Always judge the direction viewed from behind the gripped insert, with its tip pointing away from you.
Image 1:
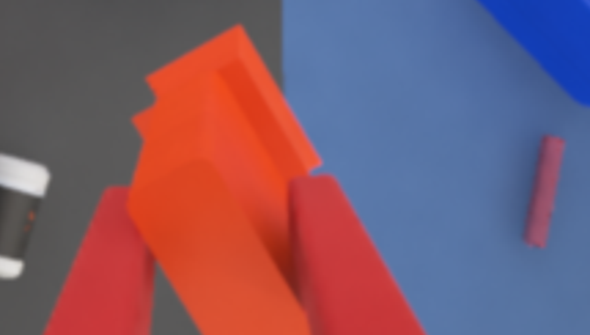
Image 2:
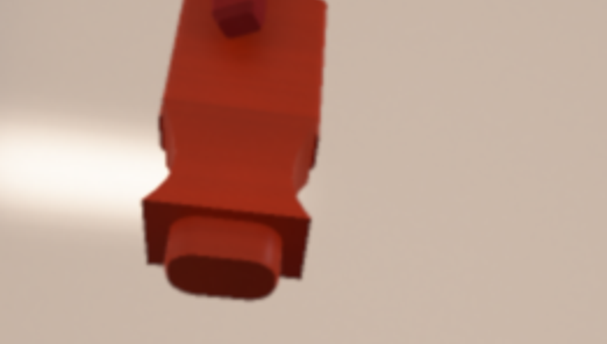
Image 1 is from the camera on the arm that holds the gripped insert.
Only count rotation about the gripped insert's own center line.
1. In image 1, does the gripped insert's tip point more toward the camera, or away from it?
Away
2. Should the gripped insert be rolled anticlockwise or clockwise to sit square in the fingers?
Clockwise
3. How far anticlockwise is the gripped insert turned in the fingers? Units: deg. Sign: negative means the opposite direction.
27
